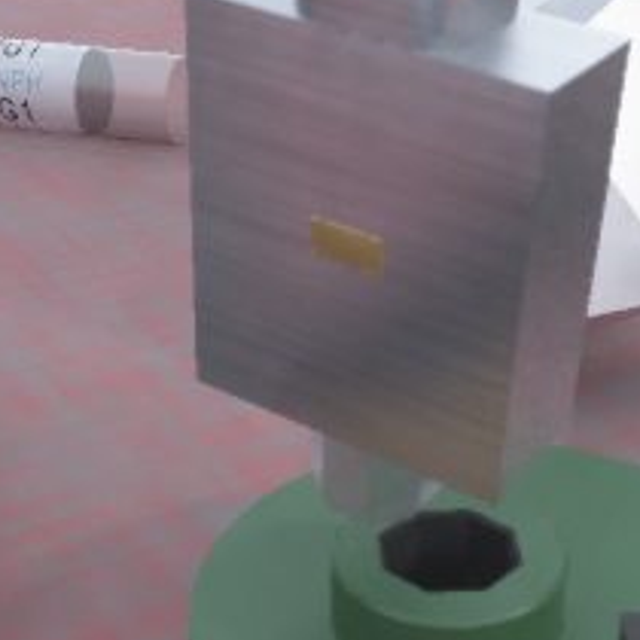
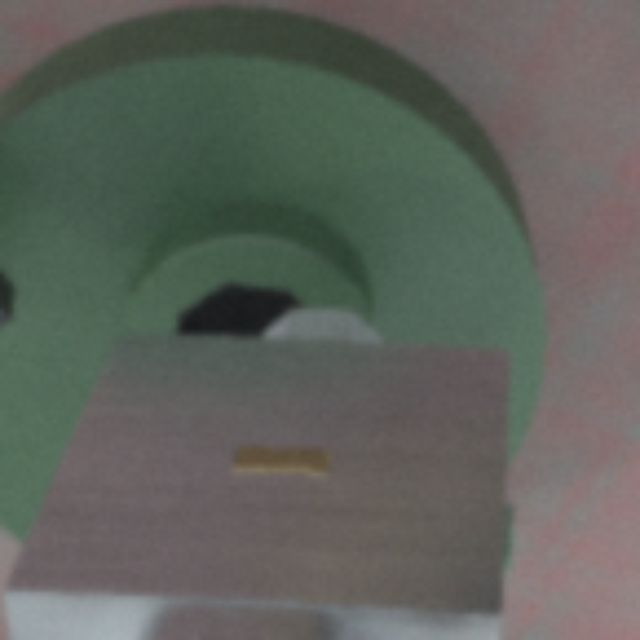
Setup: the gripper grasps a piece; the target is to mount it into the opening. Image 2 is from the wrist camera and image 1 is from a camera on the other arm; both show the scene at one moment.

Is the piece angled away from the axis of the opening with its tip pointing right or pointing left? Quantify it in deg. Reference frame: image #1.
left, 3 degrees
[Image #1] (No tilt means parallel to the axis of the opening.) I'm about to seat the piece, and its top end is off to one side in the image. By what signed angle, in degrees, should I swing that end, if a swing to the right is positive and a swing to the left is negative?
-3°
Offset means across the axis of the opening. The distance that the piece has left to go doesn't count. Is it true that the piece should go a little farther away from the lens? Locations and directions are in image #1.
No
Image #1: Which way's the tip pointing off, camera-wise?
Away from the camera.
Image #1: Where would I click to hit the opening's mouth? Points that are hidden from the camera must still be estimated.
(449, 548)
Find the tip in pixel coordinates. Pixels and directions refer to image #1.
(376, 488)
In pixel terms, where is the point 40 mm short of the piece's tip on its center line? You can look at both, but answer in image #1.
(405, 35)
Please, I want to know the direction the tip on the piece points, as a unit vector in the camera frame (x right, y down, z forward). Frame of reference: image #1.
[-0.08, 0.82, 0.57]
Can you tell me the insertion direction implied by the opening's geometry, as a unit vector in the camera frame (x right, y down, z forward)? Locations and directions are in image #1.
[-0.04, 0.88, 0.48]
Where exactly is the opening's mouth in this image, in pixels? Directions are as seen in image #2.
(248, 349)
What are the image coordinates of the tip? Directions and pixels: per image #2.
(325, 360)
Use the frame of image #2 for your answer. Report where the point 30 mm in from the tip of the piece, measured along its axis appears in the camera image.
(276, 576)
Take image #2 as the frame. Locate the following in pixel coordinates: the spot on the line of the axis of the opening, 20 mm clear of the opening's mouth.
(235, 491)
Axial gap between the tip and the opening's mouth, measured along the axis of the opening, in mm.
5 mm
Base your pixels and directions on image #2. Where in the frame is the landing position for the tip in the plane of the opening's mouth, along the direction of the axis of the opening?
(325, 328)
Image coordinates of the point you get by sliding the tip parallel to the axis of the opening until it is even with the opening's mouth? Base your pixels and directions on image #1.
(376, 538)
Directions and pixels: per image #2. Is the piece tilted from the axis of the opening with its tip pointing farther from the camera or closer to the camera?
farther
